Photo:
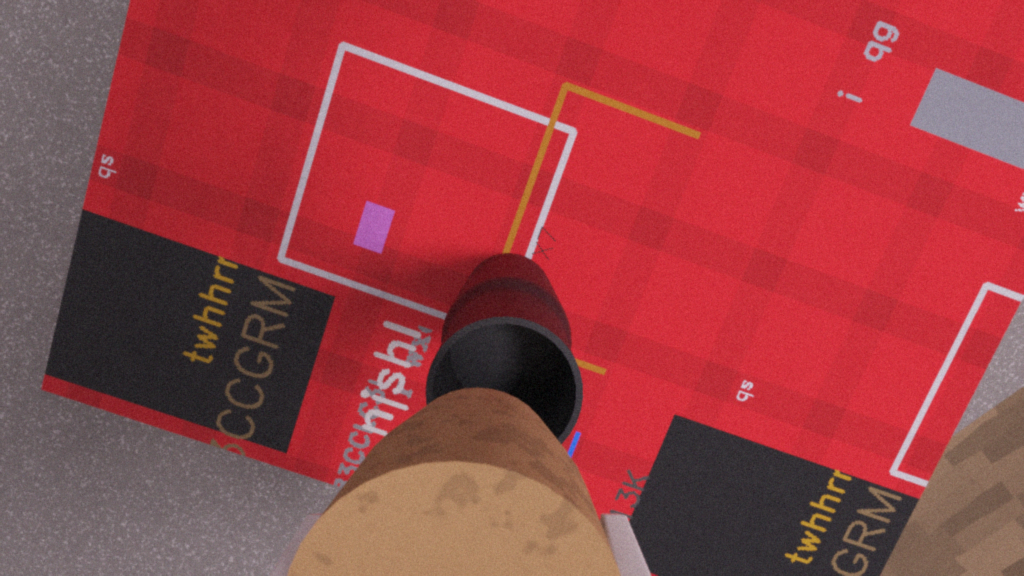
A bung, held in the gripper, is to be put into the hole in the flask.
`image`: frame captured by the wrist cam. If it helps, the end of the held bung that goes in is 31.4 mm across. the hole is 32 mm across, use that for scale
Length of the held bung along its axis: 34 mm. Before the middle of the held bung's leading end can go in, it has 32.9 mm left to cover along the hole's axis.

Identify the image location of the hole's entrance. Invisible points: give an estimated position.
(504,393)
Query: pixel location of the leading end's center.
(477,462)
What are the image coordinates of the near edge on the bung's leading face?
(483,388)
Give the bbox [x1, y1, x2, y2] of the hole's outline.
[432, 324, 575, 461]
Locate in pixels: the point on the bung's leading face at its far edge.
(471,533)
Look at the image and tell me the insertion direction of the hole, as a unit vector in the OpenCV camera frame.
[0.00, -0.15, 0.99]
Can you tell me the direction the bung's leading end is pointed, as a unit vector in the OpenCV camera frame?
[0.00, -0.14, 0.99]
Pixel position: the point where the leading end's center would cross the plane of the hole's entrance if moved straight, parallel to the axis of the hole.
(487,390)
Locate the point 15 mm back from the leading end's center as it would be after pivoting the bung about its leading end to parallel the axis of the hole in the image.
(470,517)
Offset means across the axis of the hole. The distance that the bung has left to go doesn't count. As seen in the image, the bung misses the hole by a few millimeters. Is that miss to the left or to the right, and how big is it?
To the left, 3.8 mm
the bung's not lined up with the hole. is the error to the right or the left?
to the left
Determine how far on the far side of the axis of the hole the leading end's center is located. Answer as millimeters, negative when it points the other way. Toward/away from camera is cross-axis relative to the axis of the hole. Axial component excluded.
-0.5
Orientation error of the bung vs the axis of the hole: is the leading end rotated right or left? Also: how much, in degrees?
0 deg
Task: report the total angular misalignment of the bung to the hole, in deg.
1
